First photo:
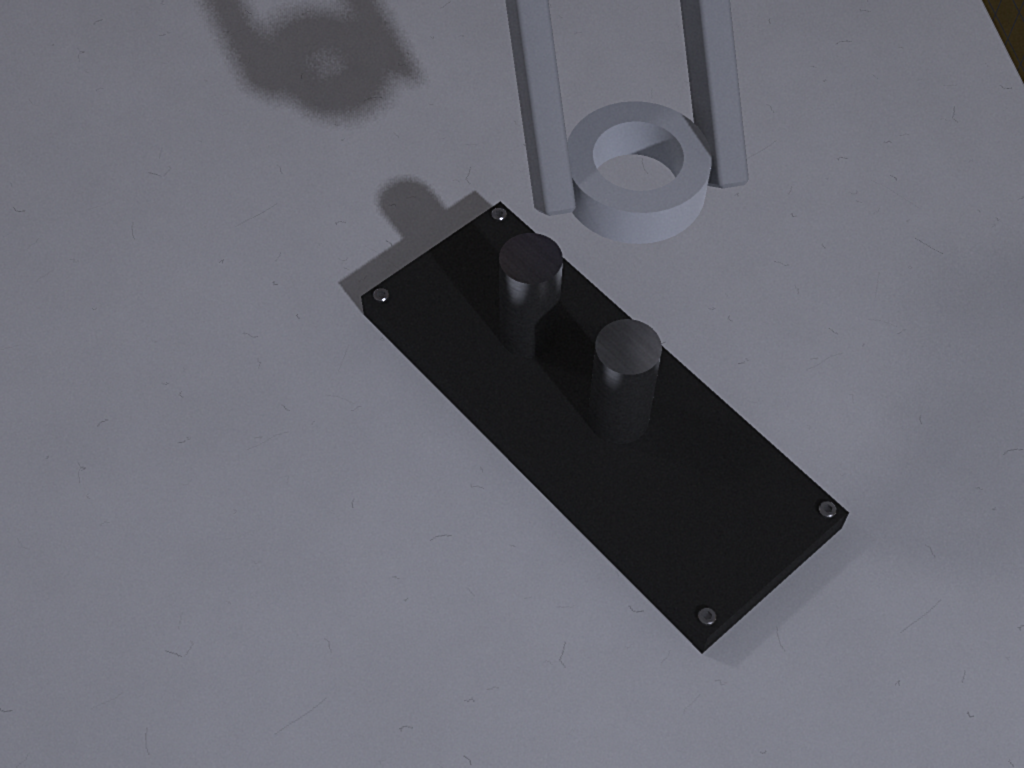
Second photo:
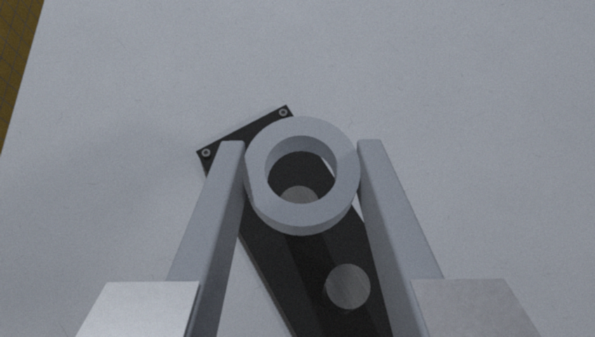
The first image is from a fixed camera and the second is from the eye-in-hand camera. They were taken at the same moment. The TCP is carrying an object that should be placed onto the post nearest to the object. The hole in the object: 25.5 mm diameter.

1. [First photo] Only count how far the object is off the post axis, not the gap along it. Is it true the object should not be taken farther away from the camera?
Yes
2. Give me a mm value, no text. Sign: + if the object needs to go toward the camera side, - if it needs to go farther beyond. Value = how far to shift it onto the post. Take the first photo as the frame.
9.8
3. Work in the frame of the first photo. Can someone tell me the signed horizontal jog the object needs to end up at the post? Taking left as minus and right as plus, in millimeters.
+4.7 mm
